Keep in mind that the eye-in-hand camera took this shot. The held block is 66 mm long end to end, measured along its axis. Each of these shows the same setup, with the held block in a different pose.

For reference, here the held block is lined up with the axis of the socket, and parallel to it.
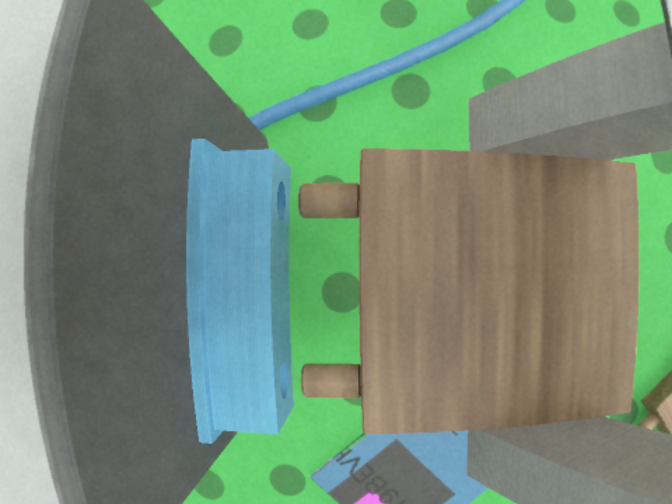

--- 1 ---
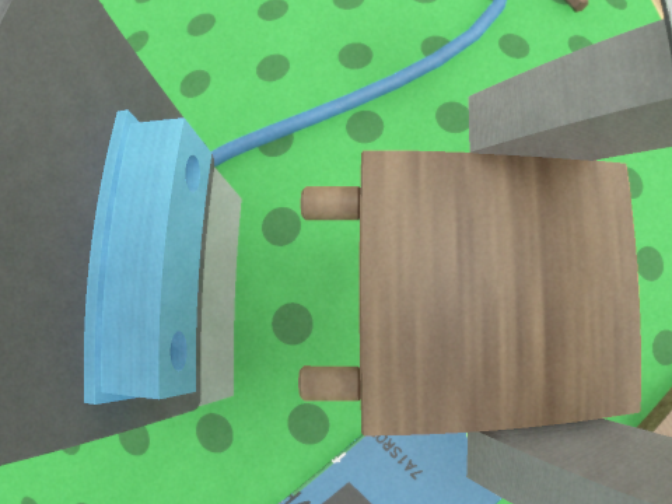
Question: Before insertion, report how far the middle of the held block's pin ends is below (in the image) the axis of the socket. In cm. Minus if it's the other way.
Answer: 0.60
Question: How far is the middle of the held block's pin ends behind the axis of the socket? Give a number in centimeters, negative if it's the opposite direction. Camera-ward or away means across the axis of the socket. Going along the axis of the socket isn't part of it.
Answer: 0.42
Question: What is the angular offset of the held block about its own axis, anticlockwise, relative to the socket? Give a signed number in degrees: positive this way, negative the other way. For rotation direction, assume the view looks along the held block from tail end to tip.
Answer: 3
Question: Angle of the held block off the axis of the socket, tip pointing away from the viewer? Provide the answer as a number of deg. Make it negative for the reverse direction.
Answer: 0
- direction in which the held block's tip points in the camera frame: [-1.00, 0.00, -0.10]

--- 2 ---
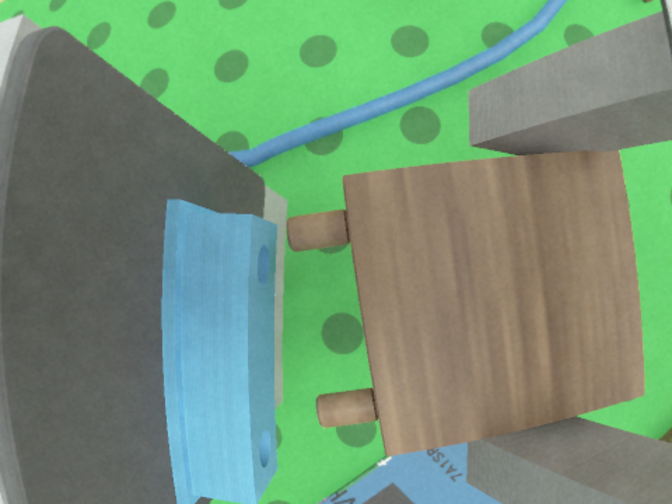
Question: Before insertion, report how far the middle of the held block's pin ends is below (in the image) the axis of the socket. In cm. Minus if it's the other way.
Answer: -0.69
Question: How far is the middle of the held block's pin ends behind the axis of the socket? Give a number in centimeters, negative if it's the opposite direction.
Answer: 0.38
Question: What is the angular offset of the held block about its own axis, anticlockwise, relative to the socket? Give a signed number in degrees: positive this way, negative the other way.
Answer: 2
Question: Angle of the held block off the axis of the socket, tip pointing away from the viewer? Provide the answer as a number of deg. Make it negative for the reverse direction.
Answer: -1
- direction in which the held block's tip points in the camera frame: [-0.98, 0.14, -0.12]

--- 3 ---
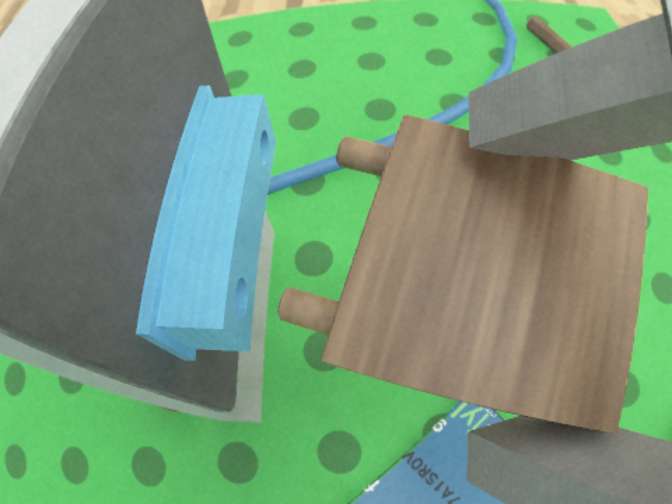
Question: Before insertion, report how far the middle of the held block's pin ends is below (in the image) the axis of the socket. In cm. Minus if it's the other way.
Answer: 0.14
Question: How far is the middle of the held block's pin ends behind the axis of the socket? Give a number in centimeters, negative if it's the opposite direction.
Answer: 0.25
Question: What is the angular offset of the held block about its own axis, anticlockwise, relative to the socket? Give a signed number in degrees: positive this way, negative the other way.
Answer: 7
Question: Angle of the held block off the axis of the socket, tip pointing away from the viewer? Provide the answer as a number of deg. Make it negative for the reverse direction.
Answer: 9
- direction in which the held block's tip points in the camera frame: [-0.96, -0.27, 0.03]
